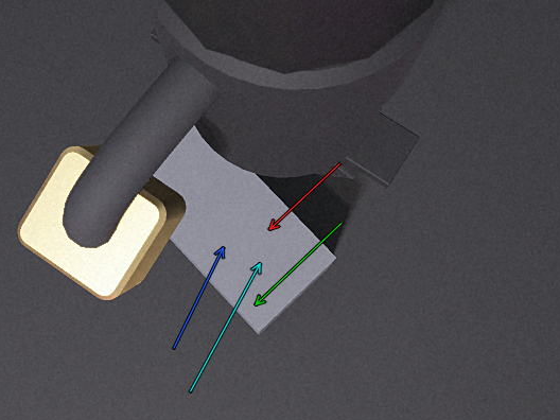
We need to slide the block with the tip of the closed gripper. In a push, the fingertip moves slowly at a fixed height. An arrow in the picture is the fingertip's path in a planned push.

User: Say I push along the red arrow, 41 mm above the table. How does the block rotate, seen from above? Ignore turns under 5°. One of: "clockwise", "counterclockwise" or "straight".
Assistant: clockwise
